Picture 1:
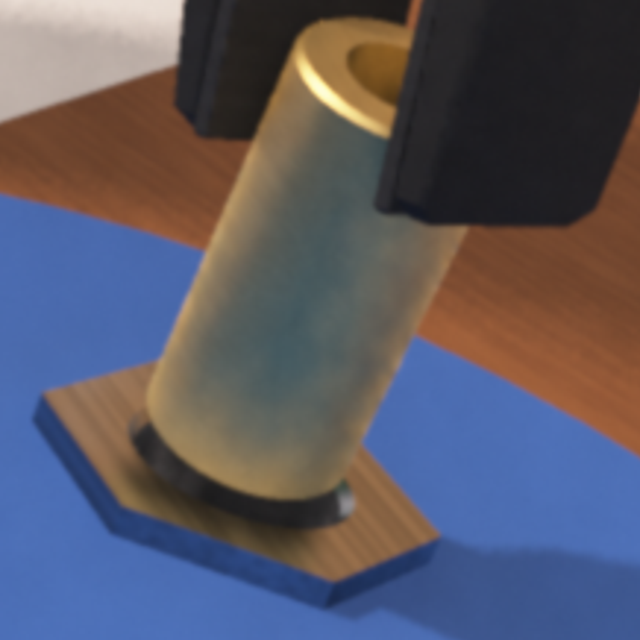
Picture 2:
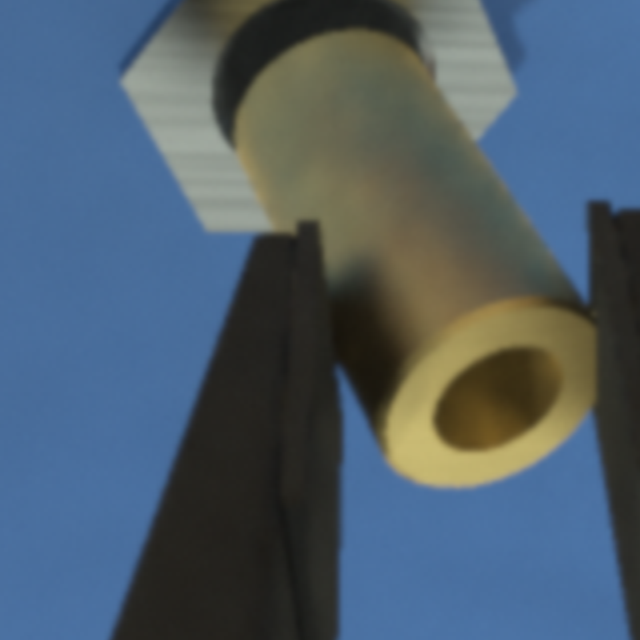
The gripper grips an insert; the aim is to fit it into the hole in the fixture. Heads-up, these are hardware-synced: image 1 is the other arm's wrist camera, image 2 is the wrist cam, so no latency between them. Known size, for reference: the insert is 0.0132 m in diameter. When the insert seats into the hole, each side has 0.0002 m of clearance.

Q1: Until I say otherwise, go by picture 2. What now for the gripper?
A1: Tilt the insert's back end 8° left and 8° towards the camera, pivoting on its tip. Move the insert 0.7 mm towards the camera. Then push it straight in.
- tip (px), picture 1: (248,427)
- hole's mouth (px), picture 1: (241,464)
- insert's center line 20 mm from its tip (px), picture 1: (370,162)
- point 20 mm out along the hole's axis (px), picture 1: (358,175)
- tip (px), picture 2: (334,118)
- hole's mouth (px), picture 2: (325,87)
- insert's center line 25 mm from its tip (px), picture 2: (493,391)
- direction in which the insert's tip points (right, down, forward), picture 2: [-0.36, -0.53, 0.77]
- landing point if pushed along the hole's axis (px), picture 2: (327,96)
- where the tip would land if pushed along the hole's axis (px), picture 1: (233,465)
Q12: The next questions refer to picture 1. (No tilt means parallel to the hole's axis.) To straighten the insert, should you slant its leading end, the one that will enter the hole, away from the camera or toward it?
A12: toward
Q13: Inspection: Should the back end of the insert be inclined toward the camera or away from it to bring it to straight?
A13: The back end should be inclined 11° away from the camera.
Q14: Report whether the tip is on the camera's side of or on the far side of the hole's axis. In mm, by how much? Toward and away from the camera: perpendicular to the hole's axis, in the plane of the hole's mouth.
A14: camera's side, 0.6 mm
